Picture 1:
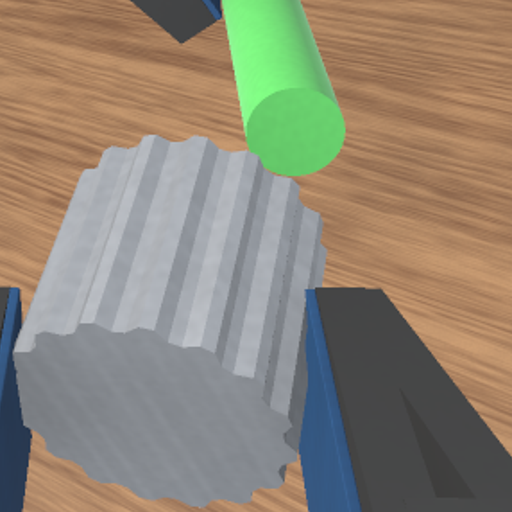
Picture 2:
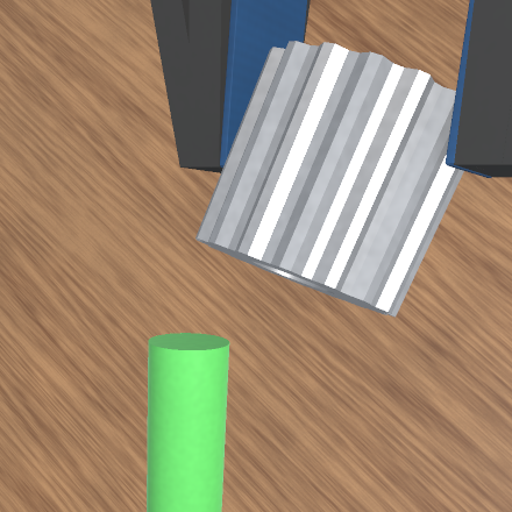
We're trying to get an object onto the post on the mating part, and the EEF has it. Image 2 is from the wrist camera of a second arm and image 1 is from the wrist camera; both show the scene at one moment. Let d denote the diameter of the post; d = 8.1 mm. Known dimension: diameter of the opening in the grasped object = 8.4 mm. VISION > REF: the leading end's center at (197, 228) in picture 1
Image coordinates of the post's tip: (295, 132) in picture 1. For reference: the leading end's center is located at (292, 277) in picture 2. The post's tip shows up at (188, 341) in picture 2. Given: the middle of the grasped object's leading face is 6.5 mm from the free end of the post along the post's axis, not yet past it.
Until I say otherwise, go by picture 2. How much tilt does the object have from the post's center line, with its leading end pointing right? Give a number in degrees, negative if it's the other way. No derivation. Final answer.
-20
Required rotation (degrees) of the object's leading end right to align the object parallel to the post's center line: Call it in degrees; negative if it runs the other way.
20
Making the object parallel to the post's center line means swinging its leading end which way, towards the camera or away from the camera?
away
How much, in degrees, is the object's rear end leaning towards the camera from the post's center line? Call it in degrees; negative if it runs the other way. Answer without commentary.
-8
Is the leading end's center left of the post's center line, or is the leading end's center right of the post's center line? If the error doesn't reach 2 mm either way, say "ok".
right
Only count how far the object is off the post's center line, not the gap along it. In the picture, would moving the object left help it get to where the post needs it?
Yes
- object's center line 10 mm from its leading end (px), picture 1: (169, 331)
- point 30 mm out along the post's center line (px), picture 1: (359, 371)
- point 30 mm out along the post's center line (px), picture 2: (198, 1)
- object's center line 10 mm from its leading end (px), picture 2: (337, 175)
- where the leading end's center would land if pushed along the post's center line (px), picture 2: (288, 343)
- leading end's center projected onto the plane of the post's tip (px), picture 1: (194, 187)
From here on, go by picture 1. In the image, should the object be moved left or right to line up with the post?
Right
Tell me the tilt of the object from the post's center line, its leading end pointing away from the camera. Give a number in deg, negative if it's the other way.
-15
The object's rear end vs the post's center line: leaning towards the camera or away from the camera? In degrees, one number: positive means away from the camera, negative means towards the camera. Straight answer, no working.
15
